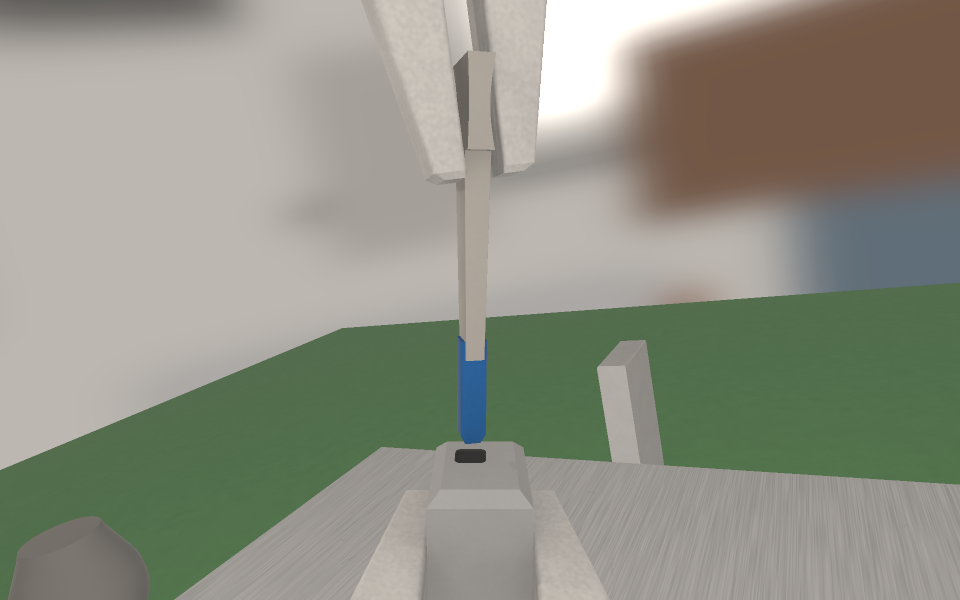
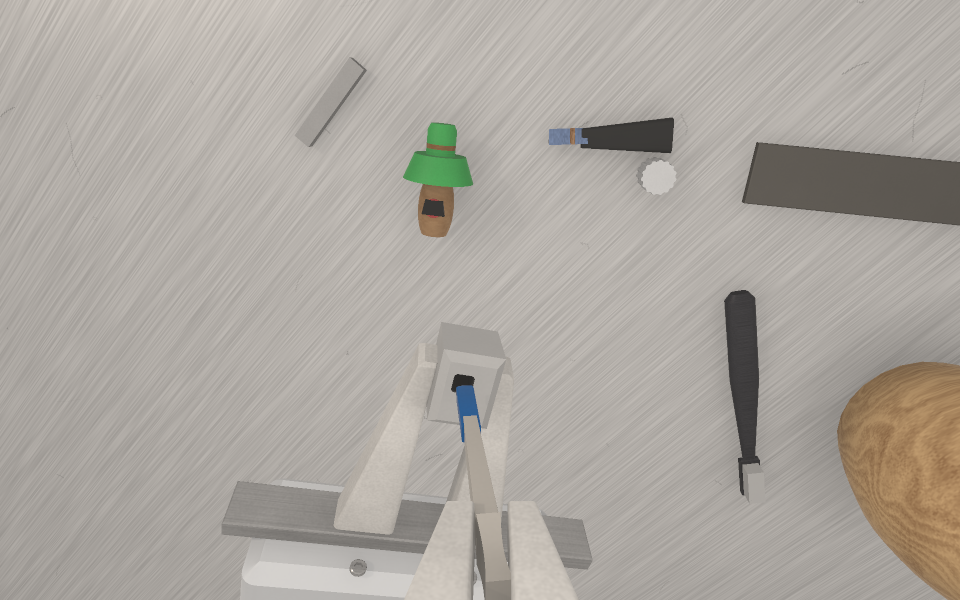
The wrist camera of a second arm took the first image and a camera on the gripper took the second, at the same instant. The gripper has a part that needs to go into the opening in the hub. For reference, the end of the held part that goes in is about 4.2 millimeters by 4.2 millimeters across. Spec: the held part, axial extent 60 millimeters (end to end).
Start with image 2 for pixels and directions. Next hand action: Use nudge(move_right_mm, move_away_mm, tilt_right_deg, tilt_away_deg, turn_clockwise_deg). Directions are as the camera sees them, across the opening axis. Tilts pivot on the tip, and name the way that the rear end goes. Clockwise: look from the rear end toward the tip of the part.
nudge(-0.1, -0.1, 0, 0, 14)

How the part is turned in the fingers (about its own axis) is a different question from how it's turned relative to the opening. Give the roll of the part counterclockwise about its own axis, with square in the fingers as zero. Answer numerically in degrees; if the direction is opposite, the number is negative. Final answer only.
0

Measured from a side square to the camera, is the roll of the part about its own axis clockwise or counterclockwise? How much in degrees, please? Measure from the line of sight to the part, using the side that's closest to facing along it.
7° clockwise
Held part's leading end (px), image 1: (471, 440)
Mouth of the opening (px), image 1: (470, 455)
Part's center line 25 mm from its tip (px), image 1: (472, 293)
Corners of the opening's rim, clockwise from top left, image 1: (456, 449), (484, 449), (484, 462), (455, 462)
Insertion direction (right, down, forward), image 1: [0.00, 0.98, 0.18]
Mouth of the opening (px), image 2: (462, 384)
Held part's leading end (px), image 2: (464, 390)
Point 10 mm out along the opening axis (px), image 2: (466, 406)
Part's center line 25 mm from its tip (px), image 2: (474, 455)
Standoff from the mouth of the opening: 3 mm
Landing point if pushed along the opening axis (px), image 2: (463, 384)
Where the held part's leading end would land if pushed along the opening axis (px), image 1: (471, 455)
